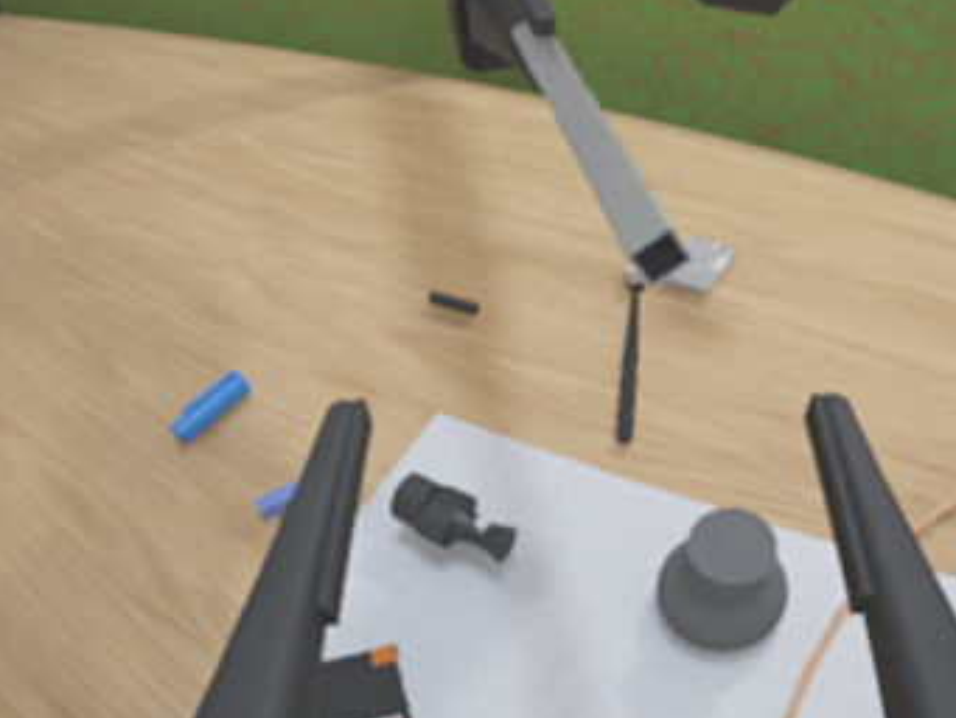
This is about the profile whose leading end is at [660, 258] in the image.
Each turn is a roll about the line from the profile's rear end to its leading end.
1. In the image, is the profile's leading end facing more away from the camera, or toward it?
Toward
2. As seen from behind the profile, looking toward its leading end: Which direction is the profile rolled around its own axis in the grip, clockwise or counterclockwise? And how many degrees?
Clockwise, 30 deg
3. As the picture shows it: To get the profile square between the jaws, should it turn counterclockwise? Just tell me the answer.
No
